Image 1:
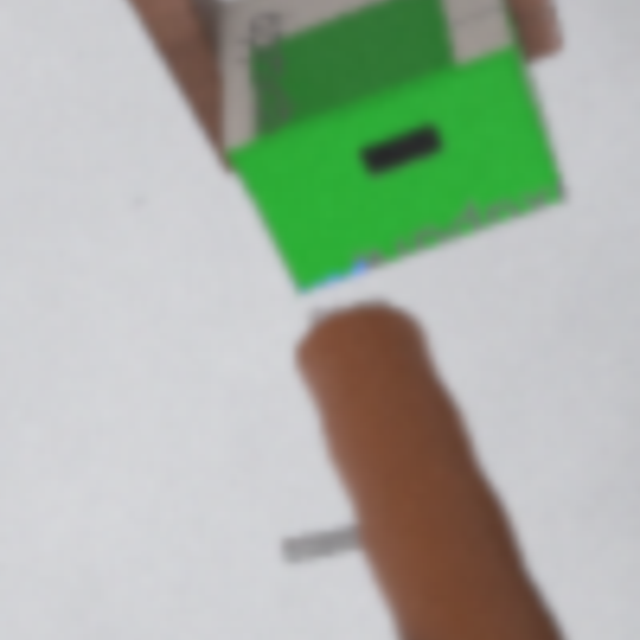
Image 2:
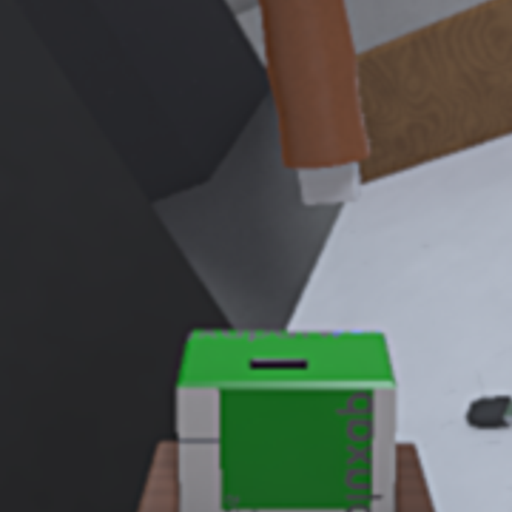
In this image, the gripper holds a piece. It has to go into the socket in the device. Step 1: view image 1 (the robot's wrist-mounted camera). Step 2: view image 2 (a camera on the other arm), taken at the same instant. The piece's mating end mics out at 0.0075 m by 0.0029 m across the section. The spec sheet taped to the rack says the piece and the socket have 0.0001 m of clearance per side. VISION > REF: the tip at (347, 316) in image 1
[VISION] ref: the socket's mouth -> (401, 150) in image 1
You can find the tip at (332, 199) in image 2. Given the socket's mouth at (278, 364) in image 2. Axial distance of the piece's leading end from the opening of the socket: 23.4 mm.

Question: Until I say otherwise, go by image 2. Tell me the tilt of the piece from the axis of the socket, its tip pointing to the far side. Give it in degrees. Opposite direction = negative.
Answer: 0
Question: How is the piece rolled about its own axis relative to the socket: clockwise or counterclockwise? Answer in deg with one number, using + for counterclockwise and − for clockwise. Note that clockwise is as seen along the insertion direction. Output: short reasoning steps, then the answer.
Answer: Across its tip, its midline runs from (305, 201) to (360, 197)
Matched to the socket, that would run from (304, 204) to (361, 195)
So it's rolled about 17° clockwise
Answer: -17
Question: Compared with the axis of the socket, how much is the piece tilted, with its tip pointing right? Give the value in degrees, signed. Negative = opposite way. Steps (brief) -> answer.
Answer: Tip at (332, 199)
20 mm back along its center line: (309, 50)
If it were straight, that would be at (334, 48)
The difference has a component of 25.3 px left
At about 7.89 px/mm, that's 25.3 / 7.89 = 3.2 mm
Its back end leans asin(3.2 / 20) = 9° that way, so its tip points right
Answer: 9
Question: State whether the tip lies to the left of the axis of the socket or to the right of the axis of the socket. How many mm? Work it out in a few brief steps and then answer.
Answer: Tip at (332, 199), socket at (278, 364)
Gap along the axis ≈ 23.4 mm
Pushed straight in, it lands at (330, 363)
Its miss has a component of 52.2 px right
Scale that way ≈ 7.29 px/mm
Offset = 52.2 / 7.29 = 7.2 mm
Answer: 7.2 mm right
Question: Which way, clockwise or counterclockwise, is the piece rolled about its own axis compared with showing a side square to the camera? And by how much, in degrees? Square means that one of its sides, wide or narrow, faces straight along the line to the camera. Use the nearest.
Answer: 17 deg clockwise
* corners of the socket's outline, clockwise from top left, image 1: (357, 150), (433, 122), (445, 150), (369, 177)
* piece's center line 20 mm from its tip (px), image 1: (399, 444)
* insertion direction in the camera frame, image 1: [-0.12, -0.69, 0.71]
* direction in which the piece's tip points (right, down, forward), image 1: [-0.26, -0.63, 0.73]
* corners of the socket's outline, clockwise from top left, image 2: (250, 359), (306, 359), (307, 369), (250, 369)
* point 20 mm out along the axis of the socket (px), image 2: (278, 224)
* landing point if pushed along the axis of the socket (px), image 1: (332, 176)
